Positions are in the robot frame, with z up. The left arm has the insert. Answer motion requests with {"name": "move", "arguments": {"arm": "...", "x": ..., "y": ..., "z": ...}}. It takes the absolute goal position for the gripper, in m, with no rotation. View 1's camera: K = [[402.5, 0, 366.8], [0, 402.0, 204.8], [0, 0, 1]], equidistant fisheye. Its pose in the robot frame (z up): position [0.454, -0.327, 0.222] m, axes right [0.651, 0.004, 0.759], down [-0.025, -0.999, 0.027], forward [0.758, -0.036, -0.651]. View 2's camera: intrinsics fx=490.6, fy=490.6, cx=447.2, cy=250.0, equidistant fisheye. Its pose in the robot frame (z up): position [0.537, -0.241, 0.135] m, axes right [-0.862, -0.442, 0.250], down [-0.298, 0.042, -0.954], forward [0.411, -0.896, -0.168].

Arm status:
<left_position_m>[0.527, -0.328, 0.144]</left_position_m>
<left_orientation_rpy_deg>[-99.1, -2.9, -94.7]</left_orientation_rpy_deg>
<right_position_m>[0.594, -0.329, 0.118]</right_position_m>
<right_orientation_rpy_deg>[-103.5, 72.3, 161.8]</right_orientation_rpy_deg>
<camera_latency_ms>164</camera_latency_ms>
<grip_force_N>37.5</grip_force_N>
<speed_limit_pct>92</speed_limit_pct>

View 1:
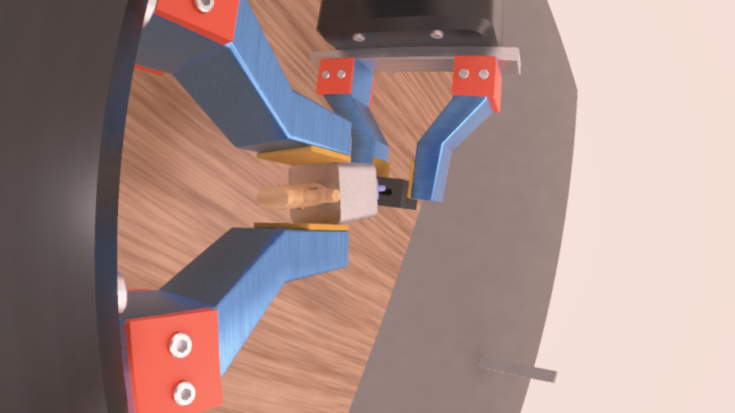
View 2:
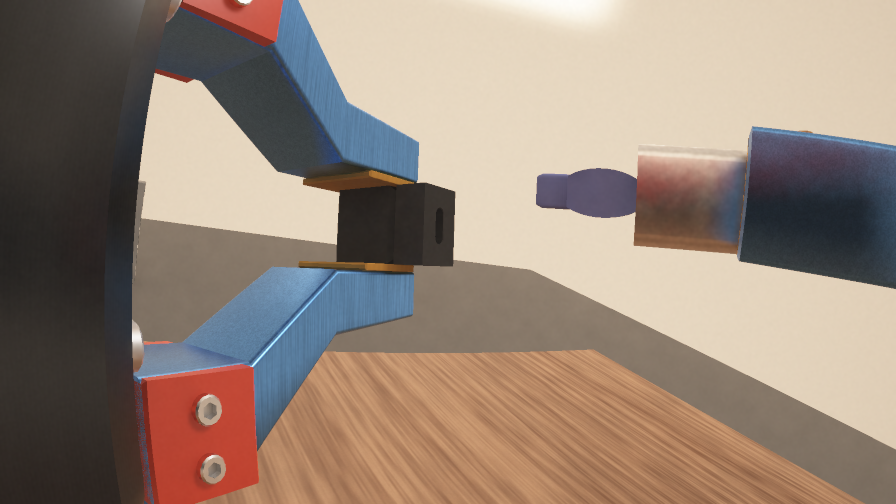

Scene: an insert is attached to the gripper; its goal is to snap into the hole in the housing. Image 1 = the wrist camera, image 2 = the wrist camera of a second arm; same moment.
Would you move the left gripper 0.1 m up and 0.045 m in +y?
{"name": "move", "arguments": {"arm": "left", "x": 0.527, "y": -0.283, "z": 0.244}}

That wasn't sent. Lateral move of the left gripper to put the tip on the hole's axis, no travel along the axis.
{"name": "move", "arguments": {"arm": "left", "x": 0.525, "y": -0.327, "z": 0.138}}
